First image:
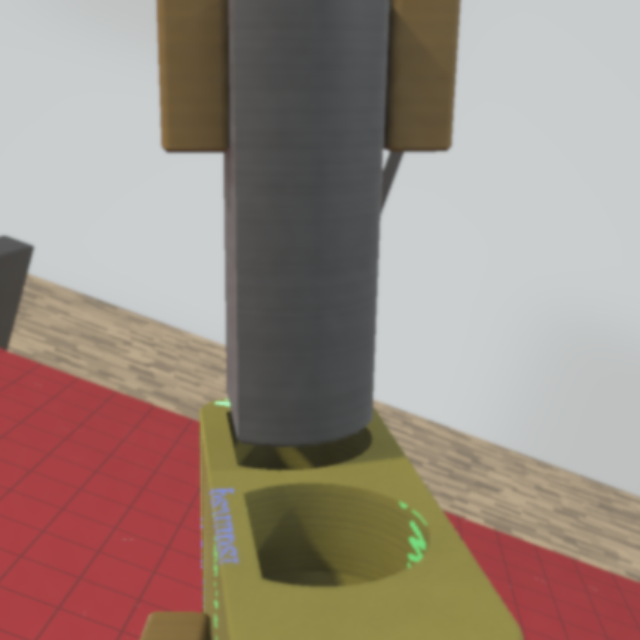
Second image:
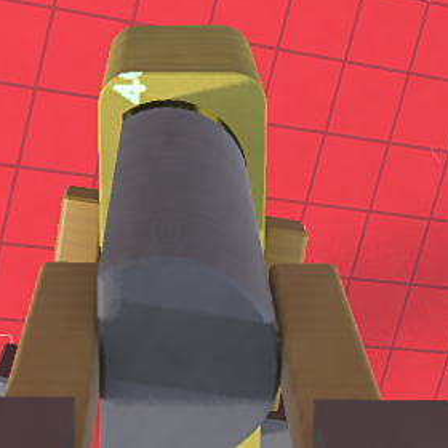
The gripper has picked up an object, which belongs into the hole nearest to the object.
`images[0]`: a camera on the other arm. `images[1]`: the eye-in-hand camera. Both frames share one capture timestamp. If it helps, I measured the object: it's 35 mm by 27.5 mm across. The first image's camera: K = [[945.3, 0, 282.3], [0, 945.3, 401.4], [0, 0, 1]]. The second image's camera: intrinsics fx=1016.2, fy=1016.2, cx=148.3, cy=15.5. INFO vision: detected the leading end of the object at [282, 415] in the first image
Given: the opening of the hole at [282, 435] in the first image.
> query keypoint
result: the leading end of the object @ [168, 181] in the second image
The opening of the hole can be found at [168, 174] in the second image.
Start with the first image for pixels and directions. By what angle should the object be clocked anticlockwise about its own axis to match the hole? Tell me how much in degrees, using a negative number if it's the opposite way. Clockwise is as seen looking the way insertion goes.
0.0
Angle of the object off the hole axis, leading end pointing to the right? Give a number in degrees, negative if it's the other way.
0.3
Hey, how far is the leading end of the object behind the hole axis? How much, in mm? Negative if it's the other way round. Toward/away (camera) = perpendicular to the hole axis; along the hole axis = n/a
-0.1
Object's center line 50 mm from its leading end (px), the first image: [284, 151]
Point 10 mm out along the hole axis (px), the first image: [283, 386]
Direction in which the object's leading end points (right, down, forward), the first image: [-0.01, 0.94, 0.33]
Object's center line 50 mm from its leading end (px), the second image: [166, 287]
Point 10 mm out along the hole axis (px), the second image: [168, 191]
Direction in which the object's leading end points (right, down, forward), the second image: [0.02, -0.21, 0.98]
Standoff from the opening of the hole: 4.1 mm
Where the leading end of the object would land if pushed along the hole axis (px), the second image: [168, 175]
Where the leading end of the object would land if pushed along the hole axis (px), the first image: [282, 435]
